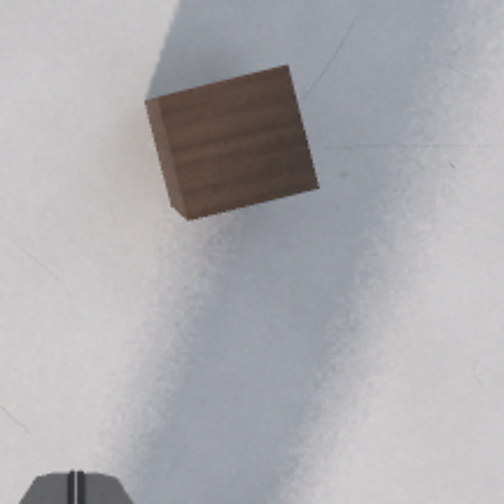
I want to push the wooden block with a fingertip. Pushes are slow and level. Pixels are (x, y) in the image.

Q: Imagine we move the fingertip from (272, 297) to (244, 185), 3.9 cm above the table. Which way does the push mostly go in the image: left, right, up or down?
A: up

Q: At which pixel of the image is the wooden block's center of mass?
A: (224, 141)

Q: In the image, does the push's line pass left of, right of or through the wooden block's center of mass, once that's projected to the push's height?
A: Through it

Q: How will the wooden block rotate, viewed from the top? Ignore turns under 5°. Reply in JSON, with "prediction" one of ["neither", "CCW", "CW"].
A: {"prediction": "neither"}
